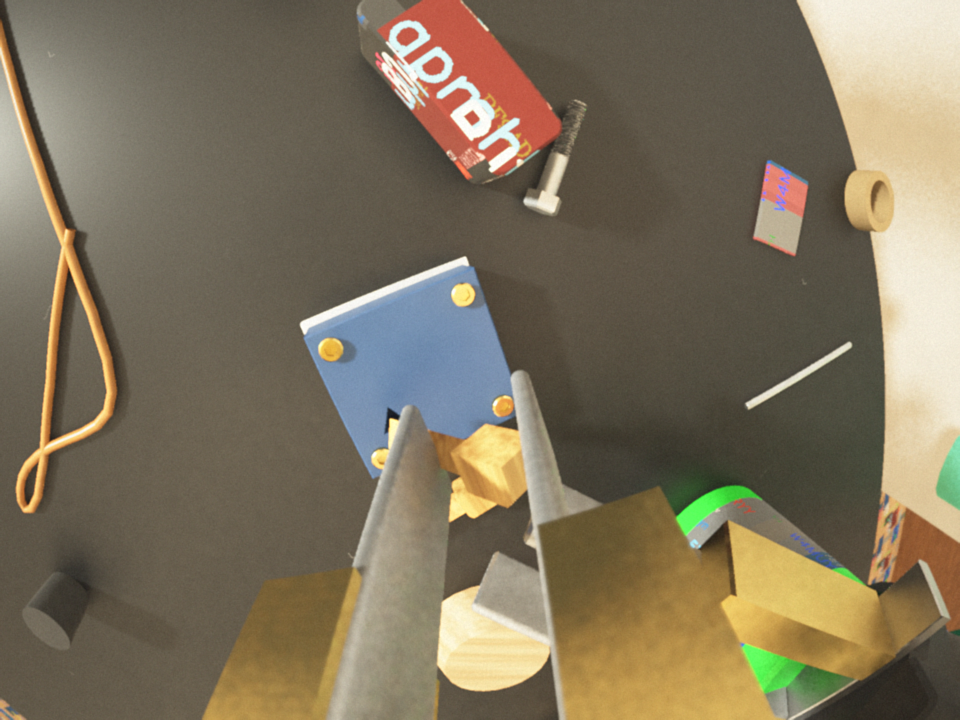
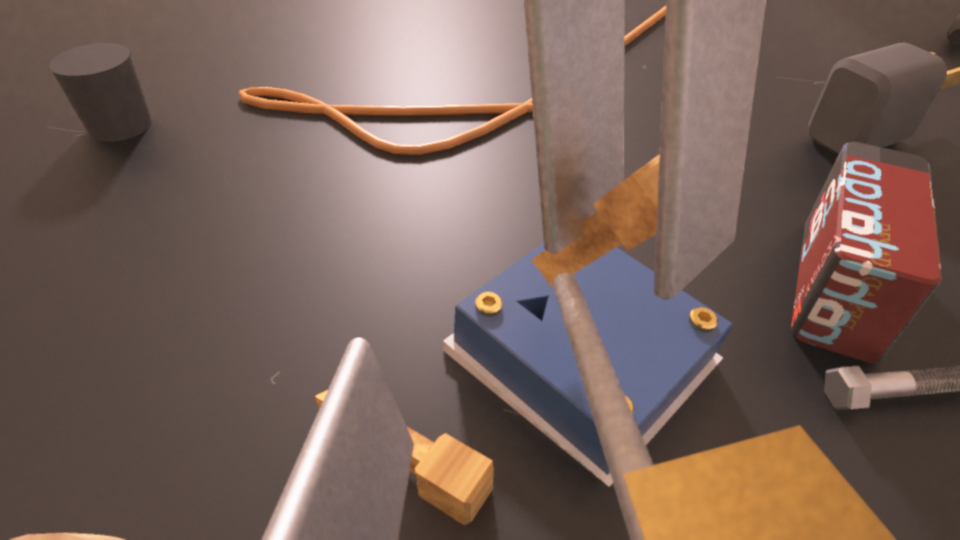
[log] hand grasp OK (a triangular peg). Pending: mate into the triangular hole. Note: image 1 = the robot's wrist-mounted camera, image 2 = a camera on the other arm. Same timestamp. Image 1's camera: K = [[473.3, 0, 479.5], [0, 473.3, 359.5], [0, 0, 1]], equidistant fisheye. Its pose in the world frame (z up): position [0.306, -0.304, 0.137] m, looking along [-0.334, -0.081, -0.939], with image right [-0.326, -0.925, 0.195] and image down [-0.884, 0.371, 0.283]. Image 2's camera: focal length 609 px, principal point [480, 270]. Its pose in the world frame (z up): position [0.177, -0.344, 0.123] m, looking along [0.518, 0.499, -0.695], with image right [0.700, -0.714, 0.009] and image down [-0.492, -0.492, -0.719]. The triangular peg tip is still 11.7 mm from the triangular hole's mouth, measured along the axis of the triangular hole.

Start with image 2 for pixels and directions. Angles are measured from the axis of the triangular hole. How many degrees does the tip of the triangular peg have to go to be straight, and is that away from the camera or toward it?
17°, toward the camera
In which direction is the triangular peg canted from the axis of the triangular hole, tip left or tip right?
Left
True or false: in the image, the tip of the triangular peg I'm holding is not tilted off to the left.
False
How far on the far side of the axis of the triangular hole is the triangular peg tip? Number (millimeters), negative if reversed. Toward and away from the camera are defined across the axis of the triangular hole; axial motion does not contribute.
+1
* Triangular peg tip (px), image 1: [396, 433]
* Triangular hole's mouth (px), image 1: [394, 421]
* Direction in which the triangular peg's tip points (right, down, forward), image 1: [-0.67, -0.05, 0.74]
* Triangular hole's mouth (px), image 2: [535, 305]
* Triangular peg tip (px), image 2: [547, 268]
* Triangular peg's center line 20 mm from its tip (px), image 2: [597, 235]
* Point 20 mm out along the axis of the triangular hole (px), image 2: [548, 245]
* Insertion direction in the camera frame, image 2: [-0.06, 0.68, 0.73]
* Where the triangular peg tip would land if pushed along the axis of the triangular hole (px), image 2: [540, 302]
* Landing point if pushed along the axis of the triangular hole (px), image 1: [392, 416]
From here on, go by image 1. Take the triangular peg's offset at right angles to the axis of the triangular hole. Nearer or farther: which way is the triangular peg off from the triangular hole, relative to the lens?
Nearer
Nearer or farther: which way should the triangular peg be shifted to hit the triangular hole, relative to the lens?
Farther
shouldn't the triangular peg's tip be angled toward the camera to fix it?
yes
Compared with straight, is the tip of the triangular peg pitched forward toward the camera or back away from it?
The tip is pitched back away from the camera.
